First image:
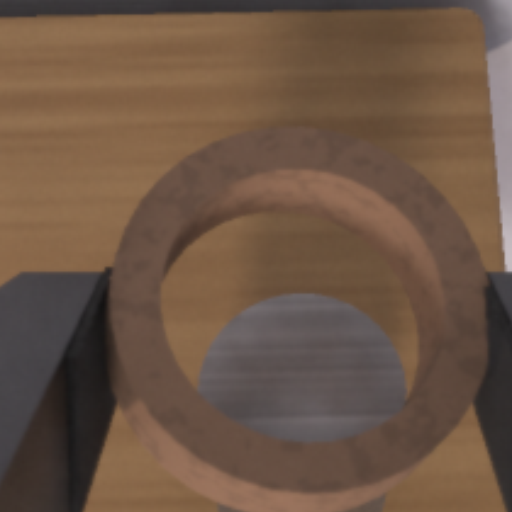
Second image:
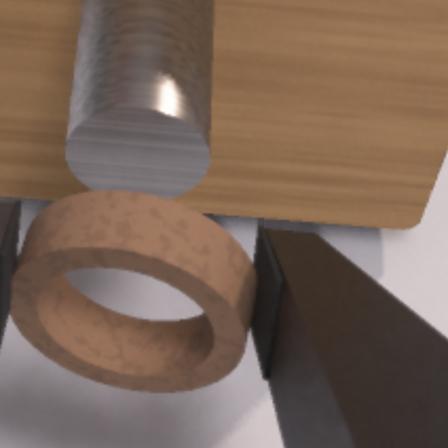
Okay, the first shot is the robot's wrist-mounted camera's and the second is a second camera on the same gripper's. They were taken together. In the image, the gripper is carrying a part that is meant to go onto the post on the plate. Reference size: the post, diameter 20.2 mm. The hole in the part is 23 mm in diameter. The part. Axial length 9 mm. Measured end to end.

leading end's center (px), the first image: (286, 336)
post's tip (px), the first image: (302, 391)
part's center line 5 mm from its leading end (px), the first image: (296, 317)
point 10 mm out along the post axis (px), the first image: (302, 359)
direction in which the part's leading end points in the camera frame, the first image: [-0.16, 0.43, 0.89]
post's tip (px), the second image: (137, 157)
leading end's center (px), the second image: (140, 267)
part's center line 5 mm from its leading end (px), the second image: (132, 298)
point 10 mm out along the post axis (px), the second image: (133, 213)
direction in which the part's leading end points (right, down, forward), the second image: [0.20, -0.78, 0.59]
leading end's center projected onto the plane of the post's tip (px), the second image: (148, 153)
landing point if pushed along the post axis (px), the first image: (287, 401)
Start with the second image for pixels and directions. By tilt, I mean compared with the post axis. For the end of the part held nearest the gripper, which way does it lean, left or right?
left
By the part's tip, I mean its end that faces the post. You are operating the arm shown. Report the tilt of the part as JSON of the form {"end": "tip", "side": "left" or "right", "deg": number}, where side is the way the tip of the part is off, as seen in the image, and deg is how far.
{"end": "tip", "side": "right", "deg": 9.4}
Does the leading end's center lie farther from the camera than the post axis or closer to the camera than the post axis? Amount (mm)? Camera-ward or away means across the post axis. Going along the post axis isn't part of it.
1 mm closer
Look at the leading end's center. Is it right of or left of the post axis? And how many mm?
1 mm right
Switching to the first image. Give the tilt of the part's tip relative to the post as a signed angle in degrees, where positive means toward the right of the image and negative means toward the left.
-9.5°
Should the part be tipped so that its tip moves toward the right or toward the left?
Its tip should move toward the right.
